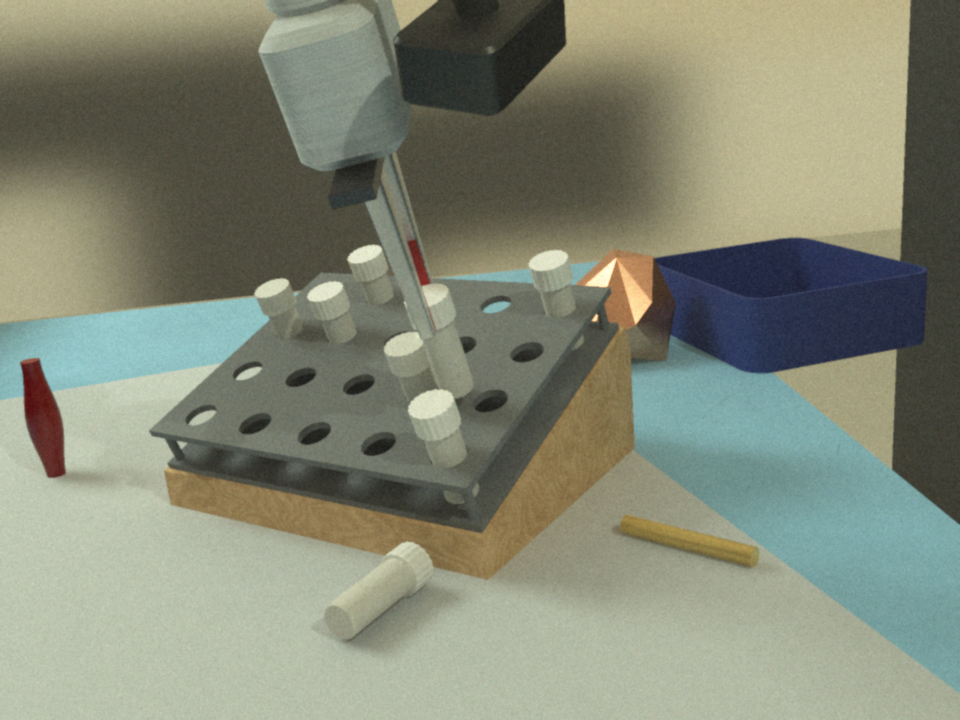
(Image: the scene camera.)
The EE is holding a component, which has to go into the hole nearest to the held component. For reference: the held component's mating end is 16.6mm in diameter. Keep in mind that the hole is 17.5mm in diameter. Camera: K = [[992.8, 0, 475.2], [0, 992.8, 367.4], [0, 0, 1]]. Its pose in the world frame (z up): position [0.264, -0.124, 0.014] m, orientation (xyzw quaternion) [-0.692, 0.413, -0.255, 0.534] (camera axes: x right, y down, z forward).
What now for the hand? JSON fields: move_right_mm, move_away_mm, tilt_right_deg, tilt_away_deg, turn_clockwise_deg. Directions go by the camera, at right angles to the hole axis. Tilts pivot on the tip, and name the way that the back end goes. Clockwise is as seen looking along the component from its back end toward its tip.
{"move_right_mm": 13.1, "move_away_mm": -2.7, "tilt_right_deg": 0, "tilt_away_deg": 0, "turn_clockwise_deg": 0}
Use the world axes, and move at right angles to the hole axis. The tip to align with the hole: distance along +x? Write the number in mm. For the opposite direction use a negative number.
5.9
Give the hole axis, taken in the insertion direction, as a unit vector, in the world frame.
[0.32, 0.00, -0.95]
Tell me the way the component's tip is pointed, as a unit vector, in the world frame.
[0.32, 0.00, -0.95]
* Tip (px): [457, 389]
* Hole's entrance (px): [490, 400]
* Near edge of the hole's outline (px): [493, 410]
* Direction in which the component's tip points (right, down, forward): [0.25, 0.80, 0.54]
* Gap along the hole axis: 10.1 mm
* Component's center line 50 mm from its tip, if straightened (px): [427, 300]
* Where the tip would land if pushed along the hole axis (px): [463, 406]
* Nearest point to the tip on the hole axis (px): [484, 383]
